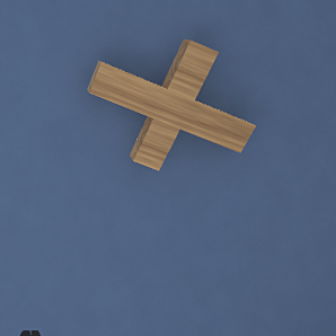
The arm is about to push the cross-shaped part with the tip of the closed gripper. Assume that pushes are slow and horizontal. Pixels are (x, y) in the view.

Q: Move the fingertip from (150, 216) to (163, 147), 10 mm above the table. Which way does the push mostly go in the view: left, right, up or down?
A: up

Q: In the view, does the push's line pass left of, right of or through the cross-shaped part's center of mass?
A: Through it

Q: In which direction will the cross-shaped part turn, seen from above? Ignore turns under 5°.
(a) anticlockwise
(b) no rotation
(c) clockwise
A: b
